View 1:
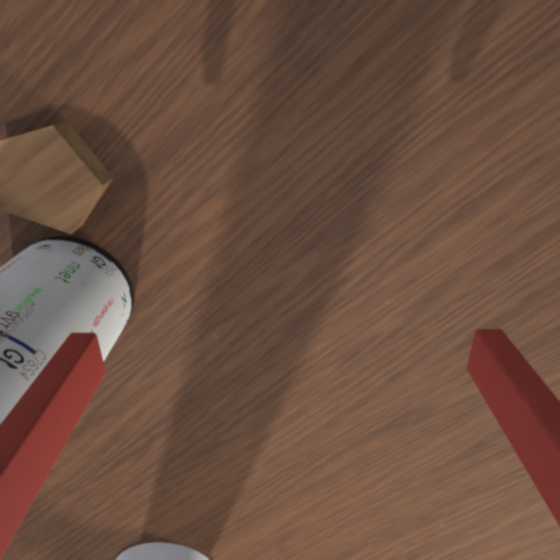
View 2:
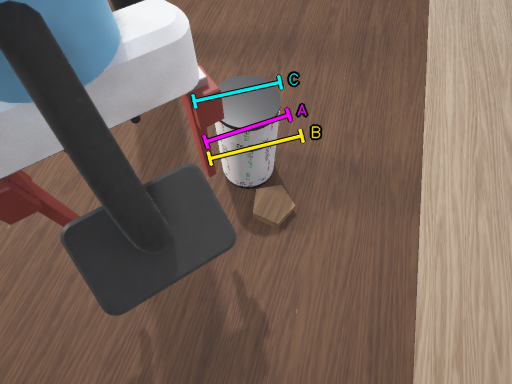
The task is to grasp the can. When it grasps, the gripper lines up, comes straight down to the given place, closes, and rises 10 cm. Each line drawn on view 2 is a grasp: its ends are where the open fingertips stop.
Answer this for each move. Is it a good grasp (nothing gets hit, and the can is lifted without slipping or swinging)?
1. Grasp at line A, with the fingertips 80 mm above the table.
Yes
